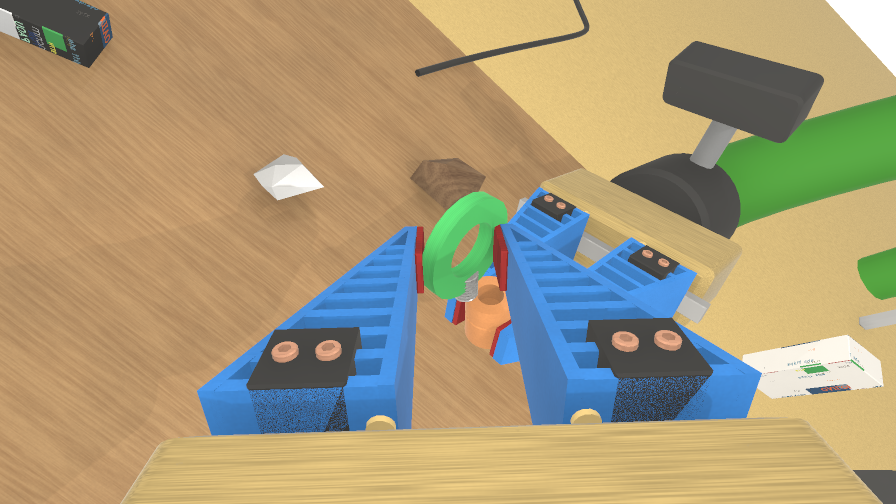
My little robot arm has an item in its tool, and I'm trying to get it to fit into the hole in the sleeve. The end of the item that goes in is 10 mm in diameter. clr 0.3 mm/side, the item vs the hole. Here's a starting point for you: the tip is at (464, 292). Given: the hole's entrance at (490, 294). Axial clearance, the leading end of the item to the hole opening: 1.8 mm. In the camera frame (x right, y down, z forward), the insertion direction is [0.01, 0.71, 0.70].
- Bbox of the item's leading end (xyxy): [452, 283, 477, 302]
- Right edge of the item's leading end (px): (477, 293)
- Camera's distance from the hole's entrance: 18.6 cm
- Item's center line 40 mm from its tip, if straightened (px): (466, 213)
